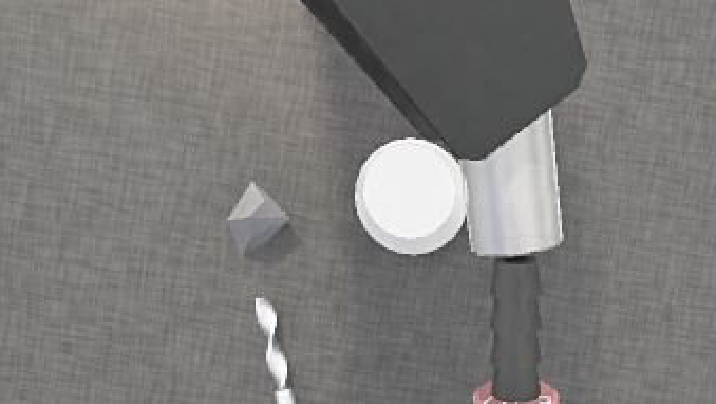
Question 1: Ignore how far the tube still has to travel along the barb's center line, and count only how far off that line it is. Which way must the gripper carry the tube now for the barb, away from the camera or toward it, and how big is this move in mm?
Away from the camera, 5.2 mm.
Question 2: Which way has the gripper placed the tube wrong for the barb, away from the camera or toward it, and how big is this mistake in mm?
Toward the camera, 5.2 mm.
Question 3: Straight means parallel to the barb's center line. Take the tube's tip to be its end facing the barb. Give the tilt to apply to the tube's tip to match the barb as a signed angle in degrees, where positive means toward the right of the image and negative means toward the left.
-6°
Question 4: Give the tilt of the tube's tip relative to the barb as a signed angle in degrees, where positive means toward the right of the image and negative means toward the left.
+6°
